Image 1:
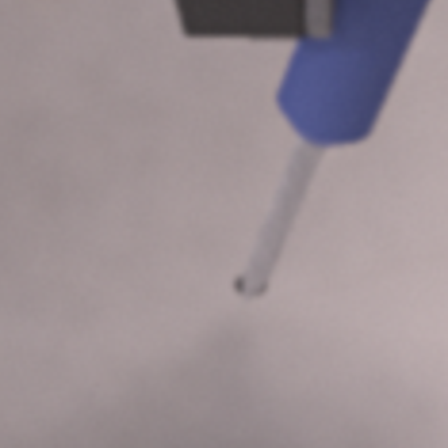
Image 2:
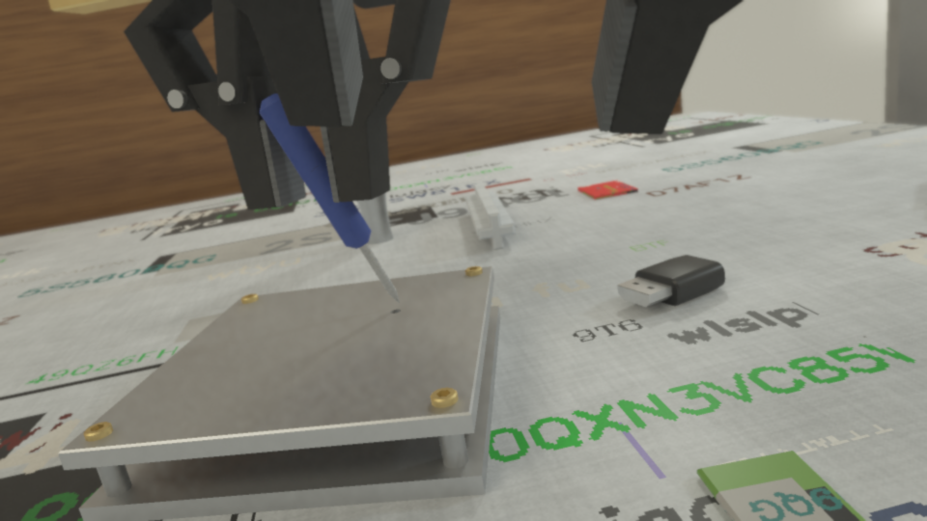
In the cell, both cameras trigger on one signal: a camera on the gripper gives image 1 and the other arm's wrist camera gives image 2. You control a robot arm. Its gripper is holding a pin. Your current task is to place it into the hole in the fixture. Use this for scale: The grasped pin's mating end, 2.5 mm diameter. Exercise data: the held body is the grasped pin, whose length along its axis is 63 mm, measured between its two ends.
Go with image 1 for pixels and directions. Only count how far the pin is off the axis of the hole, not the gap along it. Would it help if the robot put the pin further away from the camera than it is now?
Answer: Yes

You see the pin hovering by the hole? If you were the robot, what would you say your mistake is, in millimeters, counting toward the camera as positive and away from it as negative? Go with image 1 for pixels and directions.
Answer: +3.3 mm

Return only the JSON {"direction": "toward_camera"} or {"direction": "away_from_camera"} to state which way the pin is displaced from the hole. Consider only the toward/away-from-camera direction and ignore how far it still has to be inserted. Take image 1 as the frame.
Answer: {"direction": "toward_camera"}

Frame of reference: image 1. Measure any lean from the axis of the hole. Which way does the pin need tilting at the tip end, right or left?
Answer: Right

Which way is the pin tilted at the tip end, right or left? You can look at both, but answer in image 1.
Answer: Left

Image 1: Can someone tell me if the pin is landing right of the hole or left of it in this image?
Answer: It's landing left of it.

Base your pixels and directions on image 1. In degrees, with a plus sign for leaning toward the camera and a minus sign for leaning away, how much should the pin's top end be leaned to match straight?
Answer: +3°

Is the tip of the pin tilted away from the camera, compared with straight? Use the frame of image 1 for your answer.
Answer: No

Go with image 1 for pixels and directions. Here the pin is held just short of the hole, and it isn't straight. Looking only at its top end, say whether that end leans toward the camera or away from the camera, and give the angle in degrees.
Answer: Away from the camera, 3°
